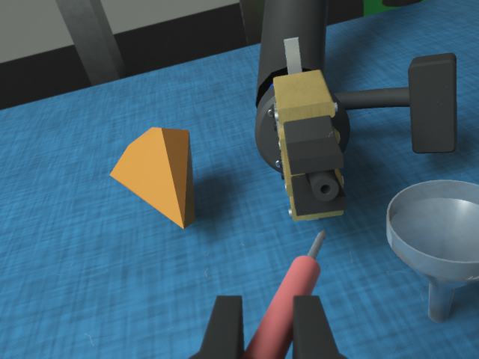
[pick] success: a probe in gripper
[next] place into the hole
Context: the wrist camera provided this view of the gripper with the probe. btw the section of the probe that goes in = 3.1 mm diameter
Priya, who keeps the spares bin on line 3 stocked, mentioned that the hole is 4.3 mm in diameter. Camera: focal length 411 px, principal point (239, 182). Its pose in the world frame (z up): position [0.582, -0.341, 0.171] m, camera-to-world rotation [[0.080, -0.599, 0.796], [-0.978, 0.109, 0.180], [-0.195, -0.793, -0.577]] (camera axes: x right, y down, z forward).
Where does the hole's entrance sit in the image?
(325, 189)
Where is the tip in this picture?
(324, 230)
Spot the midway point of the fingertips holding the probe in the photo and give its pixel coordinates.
(268, 329)
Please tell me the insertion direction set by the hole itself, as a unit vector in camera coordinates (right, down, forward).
[0.05, -0.38, 0.92]
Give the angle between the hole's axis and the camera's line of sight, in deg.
25
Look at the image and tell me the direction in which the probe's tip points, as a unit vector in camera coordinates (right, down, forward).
[0.39, -0.36, 0.85]
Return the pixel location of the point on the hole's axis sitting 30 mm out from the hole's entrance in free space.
(337, 222)
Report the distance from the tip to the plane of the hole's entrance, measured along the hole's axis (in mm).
21.2
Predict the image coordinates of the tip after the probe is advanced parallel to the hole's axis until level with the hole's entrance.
(317, 206)
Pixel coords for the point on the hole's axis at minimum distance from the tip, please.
(333, 211)
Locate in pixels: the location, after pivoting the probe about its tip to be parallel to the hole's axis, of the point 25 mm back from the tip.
(334, 266)
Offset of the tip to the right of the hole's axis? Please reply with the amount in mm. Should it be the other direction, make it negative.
-5.5
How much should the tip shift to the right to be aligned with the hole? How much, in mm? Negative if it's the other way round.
+5.5
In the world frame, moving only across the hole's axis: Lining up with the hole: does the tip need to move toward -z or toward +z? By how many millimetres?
7.5 mm +z
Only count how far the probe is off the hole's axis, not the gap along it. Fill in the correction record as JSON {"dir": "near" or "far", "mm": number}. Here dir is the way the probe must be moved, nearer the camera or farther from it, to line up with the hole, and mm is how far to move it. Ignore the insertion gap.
{"dir": "near", "mm": 6.9}
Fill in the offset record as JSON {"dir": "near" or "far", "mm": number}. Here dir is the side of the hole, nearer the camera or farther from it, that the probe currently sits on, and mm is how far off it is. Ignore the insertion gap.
{"dir": "far", "mm": 6.9}
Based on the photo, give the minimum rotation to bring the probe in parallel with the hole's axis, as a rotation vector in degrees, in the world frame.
[5, -3, 19]
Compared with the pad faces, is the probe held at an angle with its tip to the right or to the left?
right
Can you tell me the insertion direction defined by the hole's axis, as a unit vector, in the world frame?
[0.97, 0.07, -0.24]
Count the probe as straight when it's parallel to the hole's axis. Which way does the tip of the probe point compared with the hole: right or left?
Right
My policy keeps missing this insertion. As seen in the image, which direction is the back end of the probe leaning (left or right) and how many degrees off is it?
Left, 19 degrees
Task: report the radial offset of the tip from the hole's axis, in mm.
8.8
